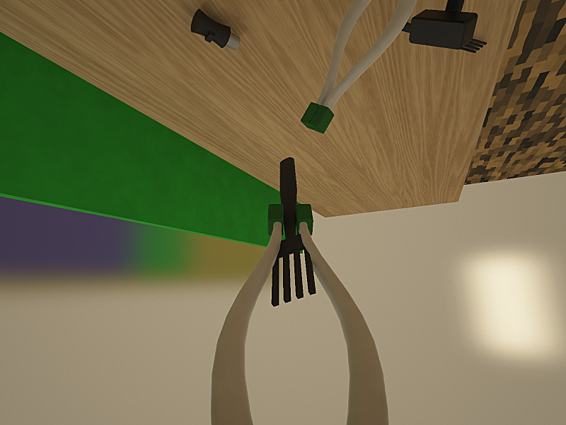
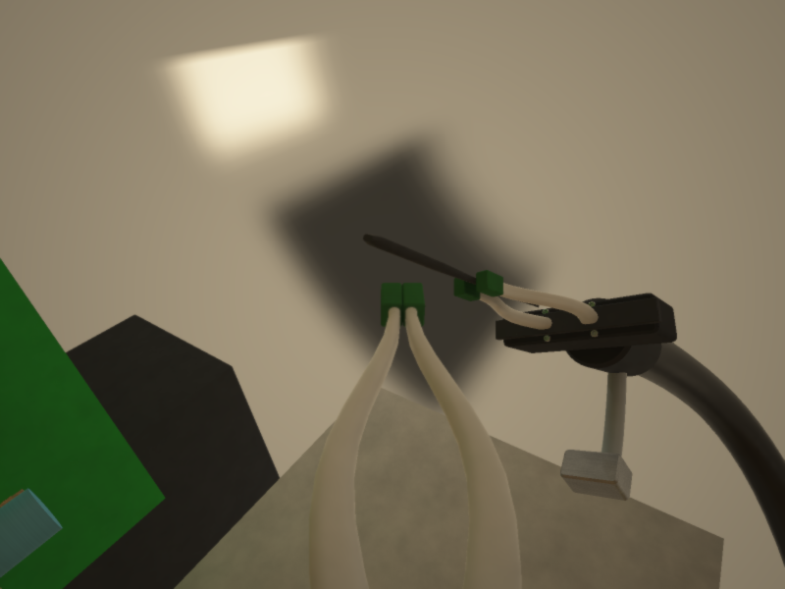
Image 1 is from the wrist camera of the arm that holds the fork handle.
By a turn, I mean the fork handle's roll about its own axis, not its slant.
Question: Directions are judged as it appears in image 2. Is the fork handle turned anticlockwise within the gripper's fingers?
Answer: No
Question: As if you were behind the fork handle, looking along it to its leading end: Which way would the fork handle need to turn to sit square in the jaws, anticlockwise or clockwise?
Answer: Clockwise
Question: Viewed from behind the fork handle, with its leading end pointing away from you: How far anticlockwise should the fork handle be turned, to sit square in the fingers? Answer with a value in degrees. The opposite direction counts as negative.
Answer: -26
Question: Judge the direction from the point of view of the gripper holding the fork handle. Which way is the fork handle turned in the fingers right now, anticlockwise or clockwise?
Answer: Anticlockwise
